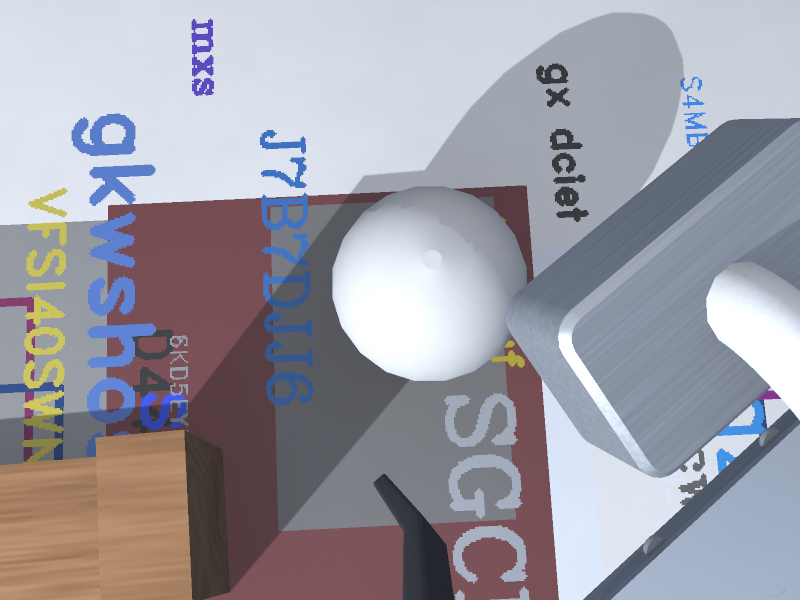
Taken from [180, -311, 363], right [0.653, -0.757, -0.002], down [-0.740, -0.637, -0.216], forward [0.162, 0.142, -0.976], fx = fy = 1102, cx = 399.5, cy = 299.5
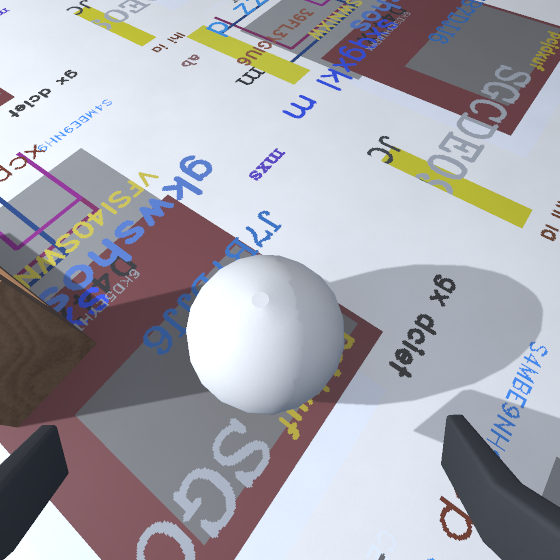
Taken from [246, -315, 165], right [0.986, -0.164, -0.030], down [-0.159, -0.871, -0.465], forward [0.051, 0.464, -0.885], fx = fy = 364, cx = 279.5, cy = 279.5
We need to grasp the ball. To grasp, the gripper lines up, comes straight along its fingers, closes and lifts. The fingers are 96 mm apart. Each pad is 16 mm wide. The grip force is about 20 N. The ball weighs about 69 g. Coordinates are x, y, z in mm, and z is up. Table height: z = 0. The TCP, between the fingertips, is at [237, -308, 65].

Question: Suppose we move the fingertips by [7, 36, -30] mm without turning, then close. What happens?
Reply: It's held firmly, and lifts cleanly.

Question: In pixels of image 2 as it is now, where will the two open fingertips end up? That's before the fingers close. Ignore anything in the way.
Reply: [137, 345] and [395, 338]

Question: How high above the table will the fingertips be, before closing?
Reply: 35 mm

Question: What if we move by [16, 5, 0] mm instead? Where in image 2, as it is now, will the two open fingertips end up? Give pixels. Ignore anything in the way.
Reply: [125, 417] and [494, 408]

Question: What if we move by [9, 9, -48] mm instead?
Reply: [159, 427] and [411, 420]
